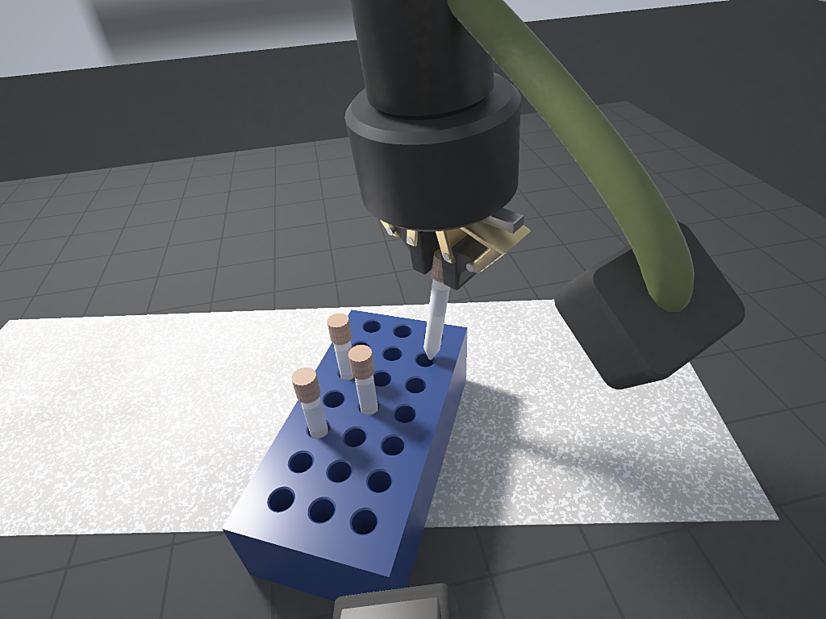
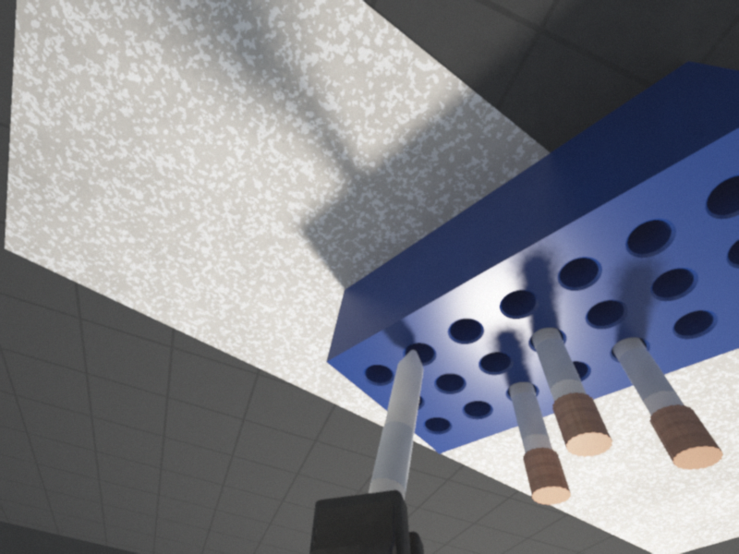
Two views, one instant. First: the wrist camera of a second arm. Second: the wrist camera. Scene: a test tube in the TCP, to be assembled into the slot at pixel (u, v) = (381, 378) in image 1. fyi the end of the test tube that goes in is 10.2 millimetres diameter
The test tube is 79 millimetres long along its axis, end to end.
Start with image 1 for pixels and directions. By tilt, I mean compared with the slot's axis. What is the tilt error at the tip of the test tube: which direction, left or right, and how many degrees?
Left, 8°
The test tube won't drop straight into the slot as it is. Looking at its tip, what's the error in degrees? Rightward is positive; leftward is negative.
-8°
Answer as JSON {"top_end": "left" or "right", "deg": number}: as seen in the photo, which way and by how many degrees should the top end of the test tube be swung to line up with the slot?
{"top_end": "left", "deg": 8}
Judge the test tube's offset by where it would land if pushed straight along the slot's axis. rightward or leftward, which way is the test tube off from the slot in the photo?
rightward
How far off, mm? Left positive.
-31.9 mm
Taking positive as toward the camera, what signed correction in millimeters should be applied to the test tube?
+12.9 mm
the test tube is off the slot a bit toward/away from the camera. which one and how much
away, 12.9 mm
